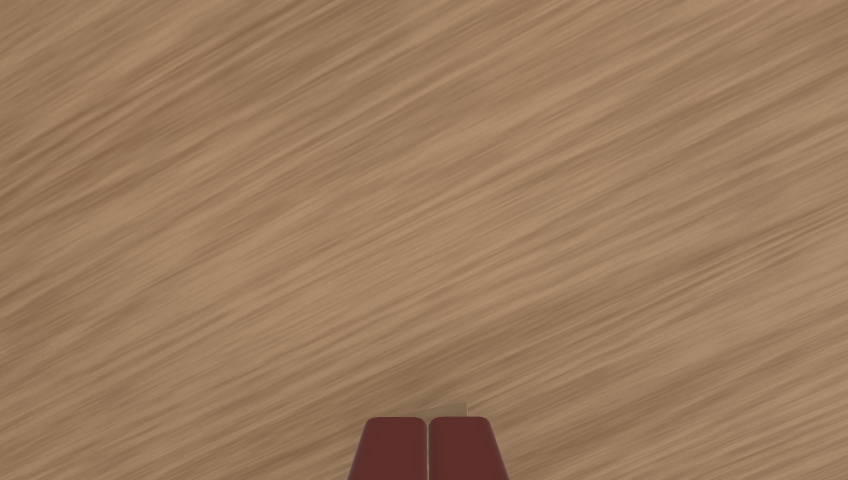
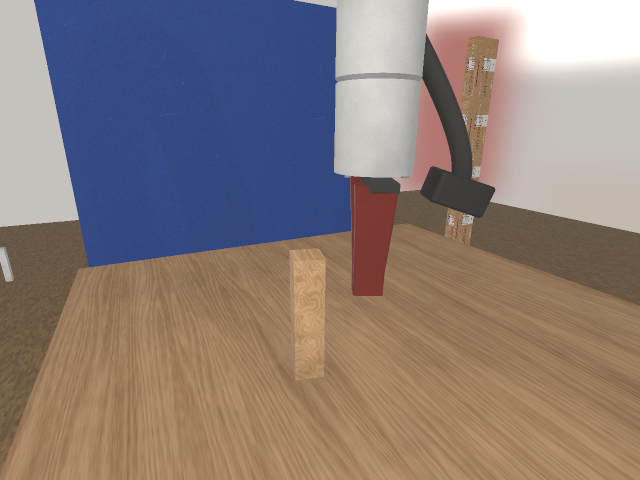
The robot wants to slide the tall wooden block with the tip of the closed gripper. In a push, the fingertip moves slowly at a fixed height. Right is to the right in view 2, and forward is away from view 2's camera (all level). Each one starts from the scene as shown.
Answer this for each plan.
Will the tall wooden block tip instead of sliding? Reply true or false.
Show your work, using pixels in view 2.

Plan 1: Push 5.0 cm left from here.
Center of mass: (307, 314)
Path: (366, 291) to (304, 290)
The push is 7.4 cm up, and the edge of the base is 1.3 cm past the center of mass.
Tipping takes table friction over about 0.2, and most tables have more.
Answer: true

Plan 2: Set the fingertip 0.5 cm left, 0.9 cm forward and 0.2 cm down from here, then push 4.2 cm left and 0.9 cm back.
Center of mass: (307, 314)
Path: (359, 288) to (308, 292)
The push is 7.3 cm up, and the edge of the base is 1.2 cm past the center of mass.
Tipping takes table friction over about 0.2, and most tables have more.
Answer: true
